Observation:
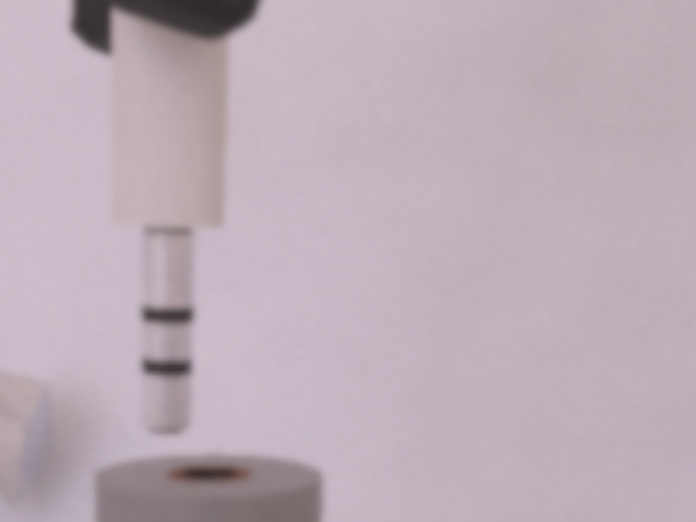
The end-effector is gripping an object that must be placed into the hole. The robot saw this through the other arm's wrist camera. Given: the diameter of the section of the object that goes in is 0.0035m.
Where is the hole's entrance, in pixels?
(209, 474)
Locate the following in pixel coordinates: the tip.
(165, 430)
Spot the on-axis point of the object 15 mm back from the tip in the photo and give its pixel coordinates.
(168, 207)
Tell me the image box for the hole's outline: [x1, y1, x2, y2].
[179, 468, 239, 479]
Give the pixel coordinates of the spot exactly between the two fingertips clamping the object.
(150, 38)
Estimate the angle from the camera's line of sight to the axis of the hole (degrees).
79.1
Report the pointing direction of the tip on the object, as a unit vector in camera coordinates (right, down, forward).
[-0.05, 0.94, 0.35]
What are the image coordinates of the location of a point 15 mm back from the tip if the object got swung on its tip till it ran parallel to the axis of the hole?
(161, 206)
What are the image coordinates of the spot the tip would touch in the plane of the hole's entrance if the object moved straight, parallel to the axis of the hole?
(166, 469)
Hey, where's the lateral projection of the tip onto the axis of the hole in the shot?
(208, 434)
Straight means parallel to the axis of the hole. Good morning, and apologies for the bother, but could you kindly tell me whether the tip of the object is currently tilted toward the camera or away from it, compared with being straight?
Away
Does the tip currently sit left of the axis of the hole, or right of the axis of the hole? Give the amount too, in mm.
3.0 mm left
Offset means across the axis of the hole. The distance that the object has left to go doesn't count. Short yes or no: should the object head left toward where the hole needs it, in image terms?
No
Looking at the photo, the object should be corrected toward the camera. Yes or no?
Yes
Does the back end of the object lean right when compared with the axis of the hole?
Yes
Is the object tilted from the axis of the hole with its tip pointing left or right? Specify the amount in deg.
2.0° left
